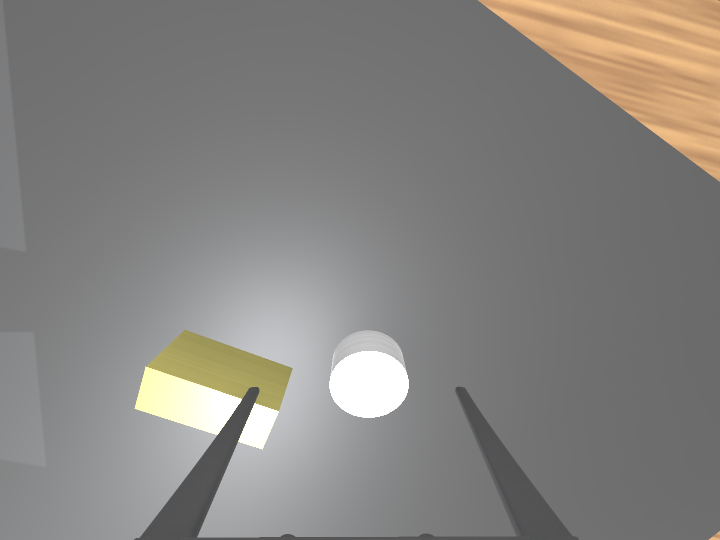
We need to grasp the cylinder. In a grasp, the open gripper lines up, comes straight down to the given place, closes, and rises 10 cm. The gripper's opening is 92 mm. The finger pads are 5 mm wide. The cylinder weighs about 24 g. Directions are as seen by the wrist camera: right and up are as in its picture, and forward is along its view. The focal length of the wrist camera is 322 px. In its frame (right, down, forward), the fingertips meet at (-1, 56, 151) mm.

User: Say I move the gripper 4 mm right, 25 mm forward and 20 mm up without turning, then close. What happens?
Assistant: A finger catches its edge, and pushes it aside.

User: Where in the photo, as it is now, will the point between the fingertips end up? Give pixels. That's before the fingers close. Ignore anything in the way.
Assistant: (365, 337)

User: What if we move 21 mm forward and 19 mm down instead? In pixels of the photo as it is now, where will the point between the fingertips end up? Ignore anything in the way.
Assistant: (357, 411)

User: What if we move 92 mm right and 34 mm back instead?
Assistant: (610, 425)

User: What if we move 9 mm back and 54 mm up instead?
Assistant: (356, 275)

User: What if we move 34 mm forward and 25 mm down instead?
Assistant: (358, 411)

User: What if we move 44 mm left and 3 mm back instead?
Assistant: (260, 392)
